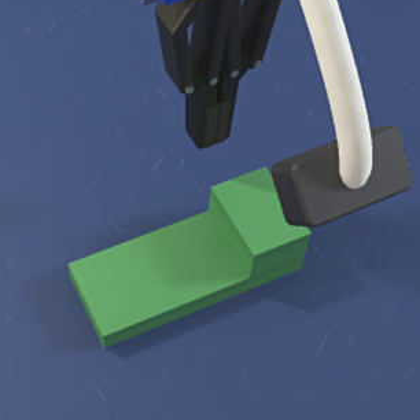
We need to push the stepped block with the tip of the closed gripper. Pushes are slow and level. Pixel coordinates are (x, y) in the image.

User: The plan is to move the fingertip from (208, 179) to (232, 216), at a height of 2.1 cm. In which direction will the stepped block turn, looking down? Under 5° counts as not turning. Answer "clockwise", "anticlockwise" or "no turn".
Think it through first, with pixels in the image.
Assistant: In the image, it goes mostly down.
The center of mass is at (207, 252). Projected to the push's height, it's at (208, 247).
The push's line passes right of the center of mass.
Pushing down, right of the center of mass, turns it clockwise.
Answer: clockwise
